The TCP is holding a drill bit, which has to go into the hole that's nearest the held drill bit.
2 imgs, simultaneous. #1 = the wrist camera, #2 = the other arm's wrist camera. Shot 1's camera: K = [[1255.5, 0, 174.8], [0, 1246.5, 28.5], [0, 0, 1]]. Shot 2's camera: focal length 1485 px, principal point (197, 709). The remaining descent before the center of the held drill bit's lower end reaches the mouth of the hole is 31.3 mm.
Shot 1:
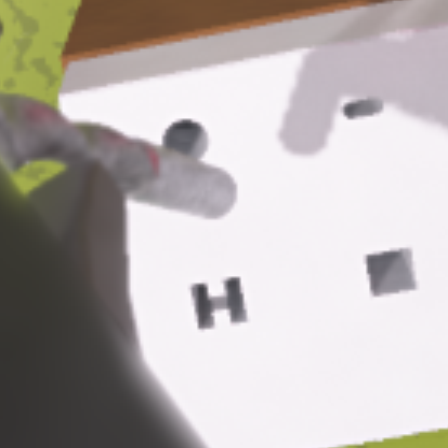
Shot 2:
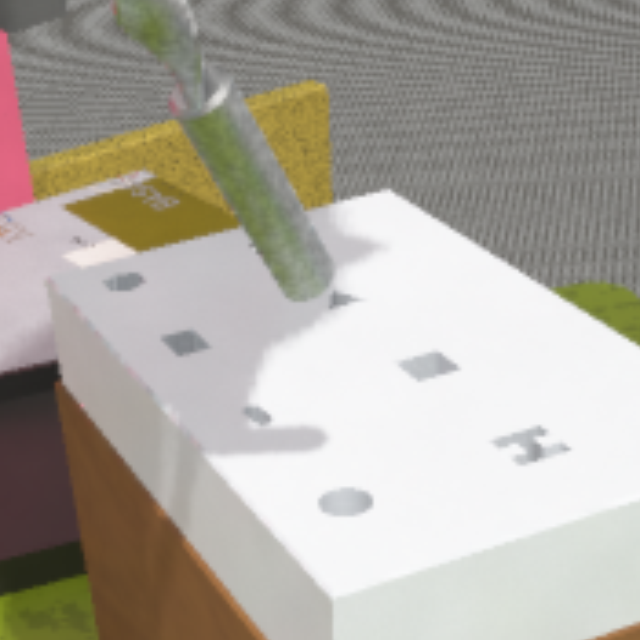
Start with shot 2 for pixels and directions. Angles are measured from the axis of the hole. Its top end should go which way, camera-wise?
Away from the camera.
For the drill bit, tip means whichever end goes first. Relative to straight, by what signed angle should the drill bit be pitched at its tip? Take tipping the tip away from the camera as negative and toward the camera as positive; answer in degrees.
+26°
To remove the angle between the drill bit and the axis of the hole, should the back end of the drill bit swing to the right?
Yes
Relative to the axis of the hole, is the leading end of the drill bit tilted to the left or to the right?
Right
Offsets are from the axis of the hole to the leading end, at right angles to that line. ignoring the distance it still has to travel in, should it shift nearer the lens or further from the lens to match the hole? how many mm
nearer the lens, 2.9 mm
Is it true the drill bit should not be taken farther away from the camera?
Yes
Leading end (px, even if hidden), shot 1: (213, 193)
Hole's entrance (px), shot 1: (185, 141)
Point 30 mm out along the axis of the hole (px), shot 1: (187, 207)
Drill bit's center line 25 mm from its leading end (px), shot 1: (153, 175)
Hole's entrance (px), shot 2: (345, 502)
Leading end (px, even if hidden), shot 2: (310, 281)
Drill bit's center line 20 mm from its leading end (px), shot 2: (248, 174)
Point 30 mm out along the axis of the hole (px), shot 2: (338, 298)
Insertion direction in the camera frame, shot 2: [0.09, 0.77, 0.63]
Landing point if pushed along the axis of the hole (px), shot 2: (320, 492)
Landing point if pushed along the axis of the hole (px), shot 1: (207, 126)
